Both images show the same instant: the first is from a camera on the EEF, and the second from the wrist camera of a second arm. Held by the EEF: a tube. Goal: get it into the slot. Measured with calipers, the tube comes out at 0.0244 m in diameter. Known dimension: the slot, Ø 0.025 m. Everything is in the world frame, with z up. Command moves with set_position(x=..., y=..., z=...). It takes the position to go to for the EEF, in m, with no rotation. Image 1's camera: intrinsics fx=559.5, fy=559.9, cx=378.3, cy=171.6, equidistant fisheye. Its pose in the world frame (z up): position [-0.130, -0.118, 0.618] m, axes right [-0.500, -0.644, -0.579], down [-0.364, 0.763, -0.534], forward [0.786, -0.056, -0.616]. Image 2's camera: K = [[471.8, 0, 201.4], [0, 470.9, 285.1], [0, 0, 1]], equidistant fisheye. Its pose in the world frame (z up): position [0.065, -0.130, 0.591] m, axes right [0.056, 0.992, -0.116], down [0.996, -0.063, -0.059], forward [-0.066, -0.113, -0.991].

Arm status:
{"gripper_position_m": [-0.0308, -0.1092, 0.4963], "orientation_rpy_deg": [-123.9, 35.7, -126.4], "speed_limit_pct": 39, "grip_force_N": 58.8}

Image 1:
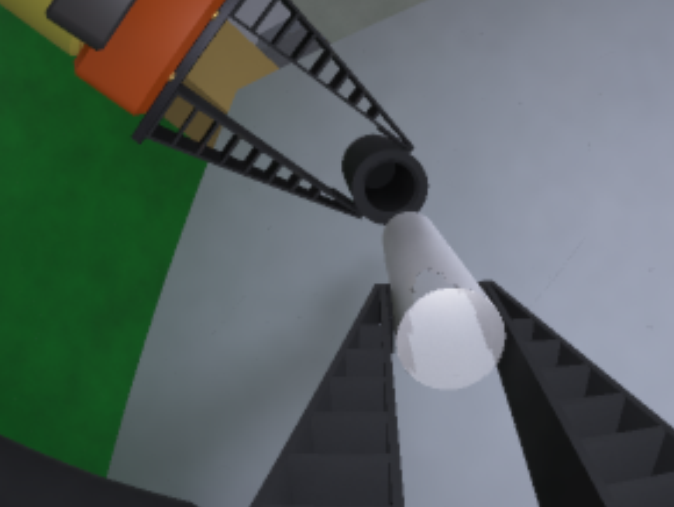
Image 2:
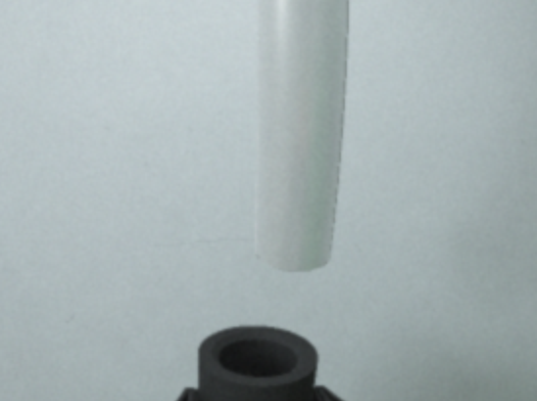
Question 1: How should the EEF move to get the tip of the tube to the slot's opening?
set_position(x=-0.0009, y=-0.1219, z=0.4984)

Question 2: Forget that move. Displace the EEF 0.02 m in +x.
set_position(x=-0.0108, y=-0.1092, z=0.4963)
